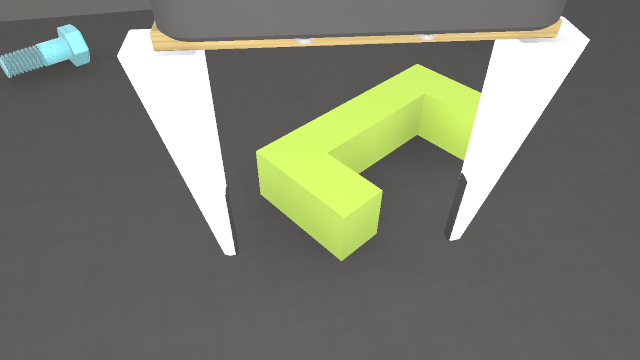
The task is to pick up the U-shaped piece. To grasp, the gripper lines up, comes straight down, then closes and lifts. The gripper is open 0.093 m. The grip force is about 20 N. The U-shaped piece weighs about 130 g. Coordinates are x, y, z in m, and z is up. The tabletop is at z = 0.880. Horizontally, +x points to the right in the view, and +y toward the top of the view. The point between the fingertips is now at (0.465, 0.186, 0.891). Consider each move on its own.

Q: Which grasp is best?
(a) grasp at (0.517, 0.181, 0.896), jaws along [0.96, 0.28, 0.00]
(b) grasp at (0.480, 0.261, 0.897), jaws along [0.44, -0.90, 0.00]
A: (b)

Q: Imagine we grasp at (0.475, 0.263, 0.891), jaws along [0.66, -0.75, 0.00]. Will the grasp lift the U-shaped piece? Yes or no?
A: Yes

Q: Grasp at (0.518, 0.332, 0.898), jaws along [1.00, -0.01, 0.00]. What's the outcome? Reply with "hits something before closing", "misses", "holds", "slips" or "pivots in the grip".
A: misses

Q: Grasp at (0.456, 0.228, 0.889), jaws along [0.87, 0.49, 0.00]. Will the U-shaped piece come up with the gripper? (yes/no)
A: yes

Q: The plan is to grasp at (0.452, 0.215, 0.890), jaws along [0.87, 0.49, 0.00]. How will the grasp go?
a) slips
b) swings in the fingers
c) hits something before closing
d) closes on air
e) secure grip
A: e

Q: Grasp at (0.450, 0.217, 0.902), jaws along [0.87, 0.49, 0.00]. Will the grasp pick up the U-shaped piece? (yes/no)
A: yes

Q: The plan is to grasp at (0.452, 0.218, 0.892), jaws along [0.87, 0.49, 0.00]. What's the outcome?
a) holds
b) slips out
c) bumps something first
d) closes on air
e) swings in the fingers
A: a

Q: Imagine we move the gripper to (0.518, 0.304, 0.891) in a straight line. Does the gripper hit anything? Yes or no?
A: Yes
